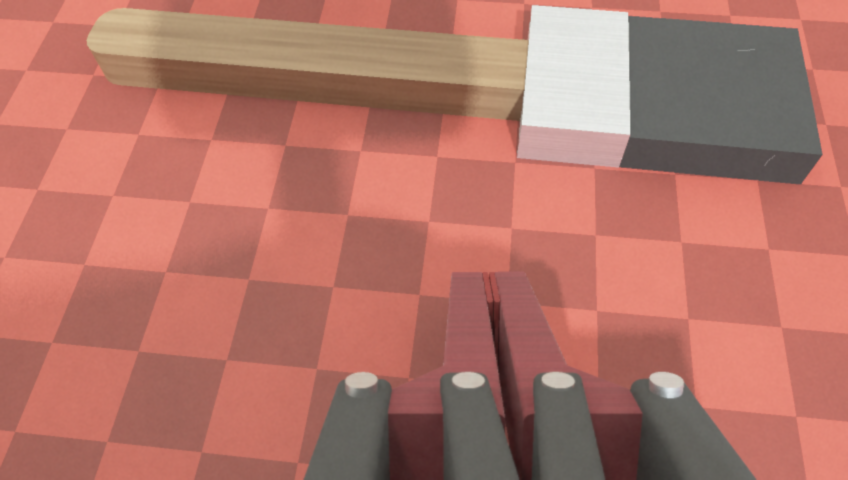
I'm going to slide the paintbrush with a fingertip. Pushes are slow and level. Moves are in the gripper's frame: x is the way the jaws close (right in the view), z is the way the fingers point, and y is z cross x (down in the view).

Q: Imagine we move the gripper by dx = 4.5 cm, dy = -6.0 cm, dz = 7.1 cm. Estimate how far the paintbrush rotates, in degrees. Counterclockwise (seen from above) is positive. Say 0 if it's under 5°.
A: 27

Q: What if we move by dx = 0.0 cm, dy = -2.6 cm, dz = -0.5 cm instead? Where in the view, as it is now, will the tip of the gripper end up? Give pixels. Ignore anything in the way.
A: (491, 197)

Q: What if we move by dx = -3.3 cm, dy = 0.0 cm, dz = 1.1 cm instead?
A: (342, 290)
